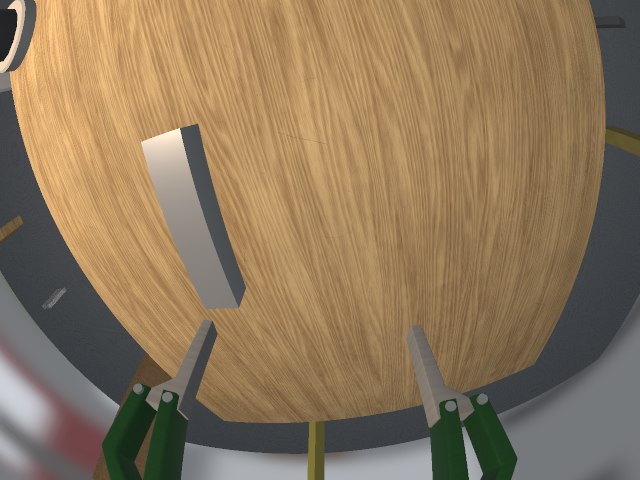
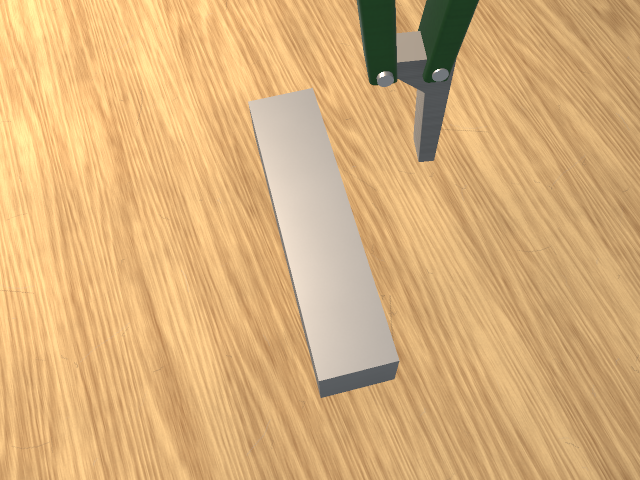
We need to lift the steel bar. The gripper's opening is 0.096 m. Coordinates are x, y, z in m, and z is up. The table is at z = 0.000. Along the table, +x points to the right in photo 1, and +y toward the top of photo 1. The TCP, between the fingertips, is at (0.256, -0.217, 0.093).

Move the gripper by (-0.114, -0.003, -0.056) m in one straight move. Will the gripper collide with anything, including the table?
No.
